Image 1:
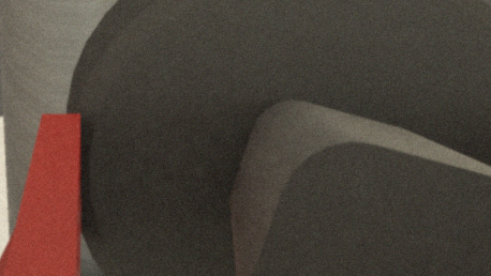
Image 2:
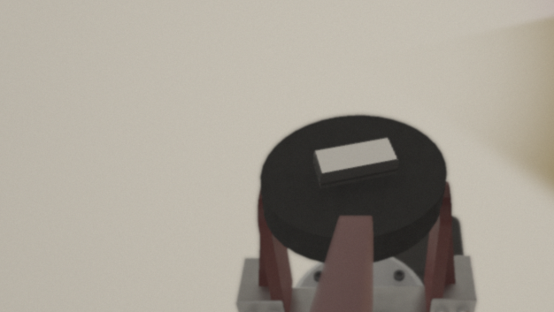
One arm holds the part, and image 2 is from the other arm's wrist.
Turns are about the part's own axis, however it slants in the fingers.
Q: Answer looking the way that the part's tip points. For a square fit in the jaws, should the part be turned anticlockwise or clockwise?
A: Anticlockwise
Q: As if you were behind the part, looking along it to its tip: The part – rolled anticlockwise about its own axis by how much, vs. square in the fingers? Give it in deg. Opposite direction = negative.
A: -16
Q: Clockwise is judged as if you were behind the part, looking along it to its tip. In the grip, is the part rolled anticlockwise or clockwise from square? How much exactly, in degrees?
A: Clockwise, 16 degrees
